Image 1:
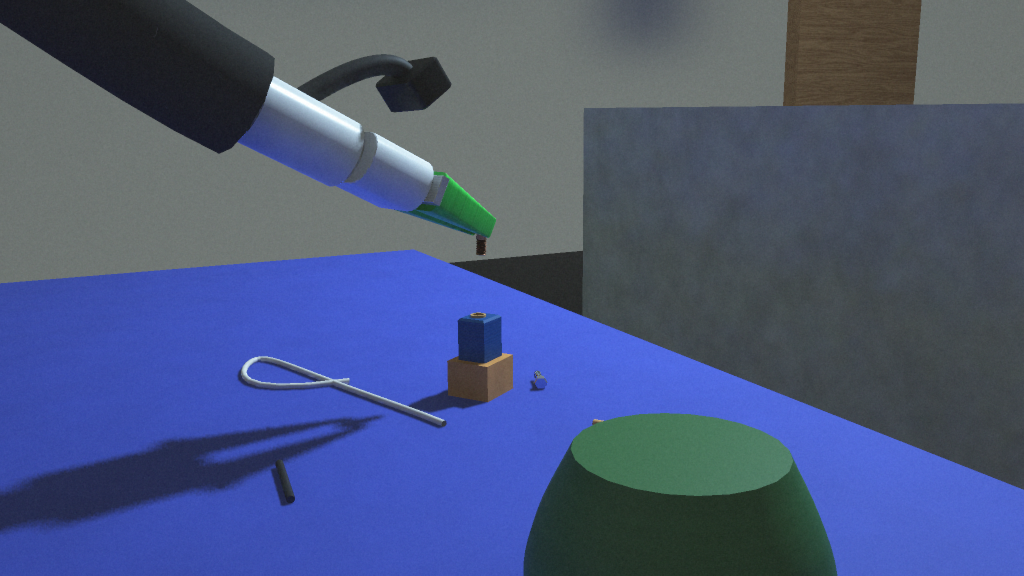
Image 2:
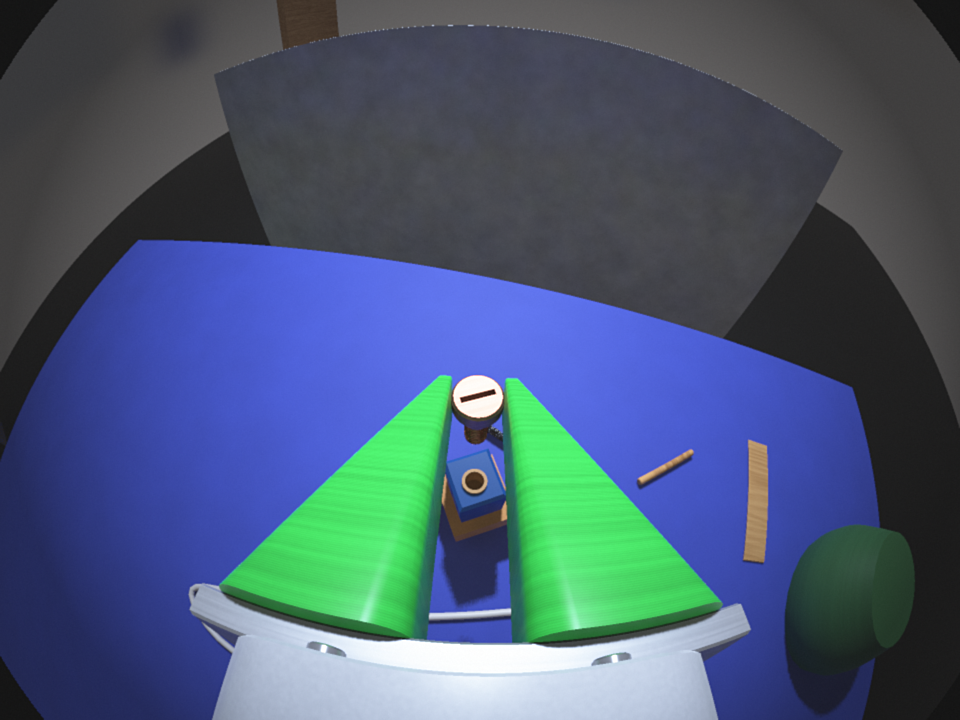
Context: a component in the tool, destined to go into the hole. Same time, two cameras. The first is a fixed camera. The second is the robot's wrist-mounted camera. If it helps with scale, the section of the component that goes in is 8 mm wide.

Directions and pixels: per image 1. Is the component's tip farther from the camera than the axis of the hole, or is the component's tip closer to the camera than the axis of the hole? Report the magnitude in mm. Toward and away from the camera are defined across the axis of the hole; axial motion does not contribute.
farther, 2.8 mm
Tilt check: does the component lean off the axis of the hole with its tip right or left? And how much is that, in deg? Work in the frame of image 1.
left, 2 degrees
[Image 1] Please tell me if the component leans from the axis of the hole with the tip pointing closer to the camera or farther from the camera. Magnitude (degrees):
closer, 1 degree
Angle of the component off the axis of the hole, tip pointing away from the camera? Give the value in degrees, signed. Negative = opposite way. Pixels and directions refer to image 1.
-1
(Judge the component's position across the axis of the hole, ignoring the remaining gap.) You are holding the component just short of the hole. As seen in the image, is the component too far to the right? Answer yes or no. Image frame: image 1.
Yes
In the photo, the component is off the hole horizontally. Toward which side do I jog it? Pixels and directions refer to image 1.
The left side
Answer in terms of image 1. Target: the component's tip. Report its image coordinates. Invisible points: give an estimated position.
(481, 254)
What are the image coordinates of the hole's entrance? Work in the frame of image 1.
(478, 314)
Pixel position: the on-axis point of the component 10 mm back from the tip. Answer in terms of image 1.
(481, 241)
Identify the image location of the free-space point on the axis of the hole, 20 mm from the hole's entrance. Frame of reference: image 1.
(477, 288)
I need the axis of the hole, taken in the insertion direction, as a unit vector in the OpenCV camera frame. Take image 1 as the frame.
[0.01, 0.98, 0.20]
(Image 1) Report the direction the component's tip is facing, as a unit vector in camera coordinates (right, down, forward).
[-0.03, 0.98, 0.18]
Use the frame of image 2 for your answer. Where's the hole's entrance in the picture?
(474, 480)
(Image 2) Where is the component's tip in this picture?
(475, 434)
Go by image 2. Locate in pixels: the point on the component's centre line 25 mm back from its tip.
(478, 396)
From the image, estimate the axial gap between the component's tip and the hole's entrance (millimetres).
44.9 mm
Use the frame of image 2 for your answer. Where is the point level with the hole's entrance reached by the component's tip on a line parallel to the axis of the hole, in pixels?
(473, 472)
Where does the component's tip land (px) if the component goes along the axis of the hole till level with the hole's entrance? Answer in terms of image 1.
(482, 313)
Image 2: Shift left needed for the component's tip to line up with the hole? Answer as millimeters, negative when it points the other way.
-0.5
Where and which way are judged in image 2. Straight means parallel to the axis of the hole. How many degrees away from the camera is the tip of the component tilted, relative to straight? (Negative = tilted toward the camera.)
-3°
